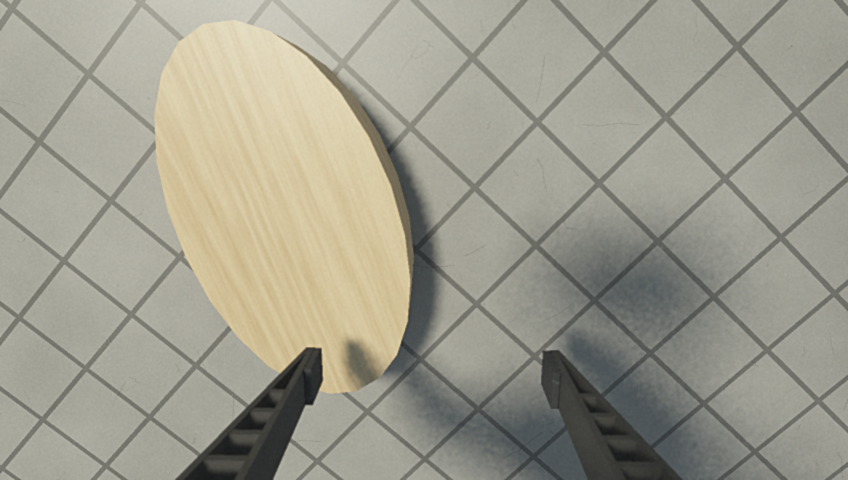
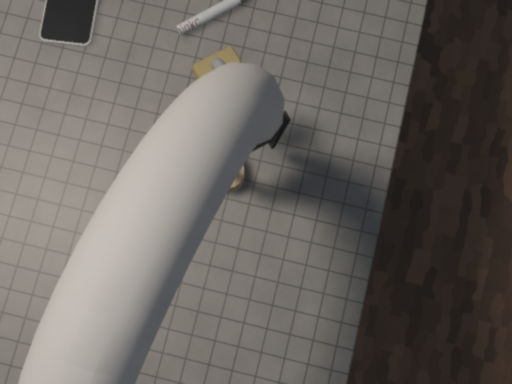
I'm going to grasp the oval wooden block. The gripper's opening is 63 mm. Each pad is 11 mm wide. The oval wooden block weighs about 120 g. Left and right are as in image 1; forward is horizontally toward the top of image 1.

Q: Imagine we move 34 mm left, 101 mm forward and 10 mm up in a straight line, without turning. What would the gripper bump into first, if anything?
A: Nothing
